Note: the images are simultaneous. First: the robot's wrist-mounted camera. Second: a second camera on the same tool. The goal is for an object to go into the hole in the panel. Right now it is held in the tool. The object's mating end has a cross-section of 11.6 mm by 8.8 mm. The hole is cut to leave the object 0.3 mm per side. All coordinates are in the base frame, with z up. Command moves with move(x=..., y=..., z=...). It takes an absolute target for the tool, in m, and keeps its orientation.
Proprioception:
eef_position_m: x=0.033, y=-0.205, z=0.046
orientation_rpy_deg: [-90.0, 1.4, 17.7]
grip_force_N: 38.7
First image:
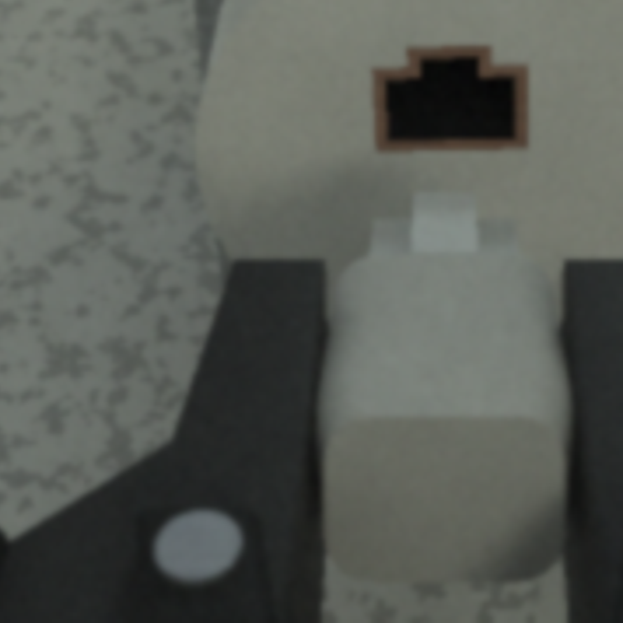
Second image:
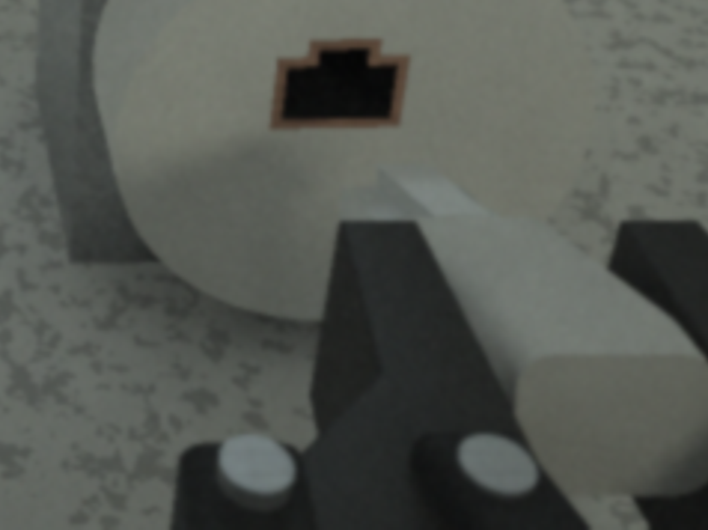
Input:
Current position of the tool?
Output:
x=0.033, y=-0.205, z=0.046
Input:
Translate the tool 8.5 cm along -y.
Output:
move(x=0.033, y=-0.290, z=0.046)
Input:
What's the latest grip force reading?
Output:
38.7 N
